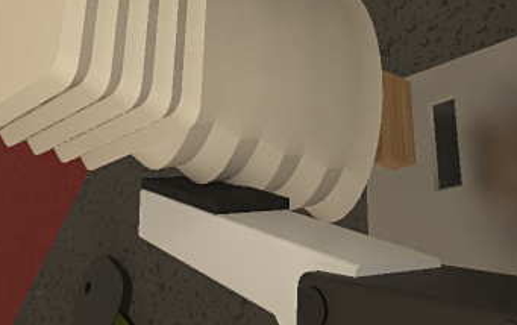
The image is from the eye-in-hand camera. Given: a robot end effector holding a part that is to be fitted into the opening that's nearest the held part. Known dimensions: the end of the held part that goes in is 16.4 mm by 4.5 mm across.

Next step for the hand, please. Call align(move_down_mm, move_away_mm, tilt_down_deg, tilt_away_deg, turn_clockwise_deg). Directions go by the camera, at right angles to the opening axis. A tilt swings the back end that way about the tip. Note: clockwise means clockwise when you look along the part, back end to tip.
align(0.1, -0.1, 0, -1, 0)
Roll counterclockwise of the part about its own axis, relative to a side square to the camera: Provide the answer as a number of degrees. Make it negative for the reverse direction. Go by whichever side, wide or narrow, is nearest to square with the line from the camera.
+31
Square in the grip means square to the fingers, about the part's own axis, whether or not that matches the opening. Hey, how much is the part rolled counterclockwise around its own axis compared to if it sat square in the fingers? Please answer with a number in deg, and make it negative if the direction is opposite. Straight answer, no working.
+22
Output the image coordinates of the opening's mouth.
(444, 142)
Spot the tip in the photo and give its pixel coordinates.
(403, 125)
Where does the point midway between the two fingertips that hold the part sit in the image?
(181, 32)
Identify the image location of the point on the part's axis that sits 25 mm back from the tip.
(302, 86)
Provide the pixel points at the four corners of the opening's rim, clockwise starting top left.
(430, 104), (451, 97), (459, 182), (437, 188)
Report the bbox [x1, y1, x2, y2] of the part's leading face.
[392, 83, 415, 169]
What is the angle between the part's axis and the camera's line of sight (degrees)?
45
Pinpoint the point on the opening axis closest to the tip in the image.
(404, 126)
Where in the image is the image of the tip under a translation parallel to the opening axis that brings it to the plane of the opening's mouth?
(444, 141)
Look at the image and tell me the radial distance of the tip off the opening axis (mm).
0.1
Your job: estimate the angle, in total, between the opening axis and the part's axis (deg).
1
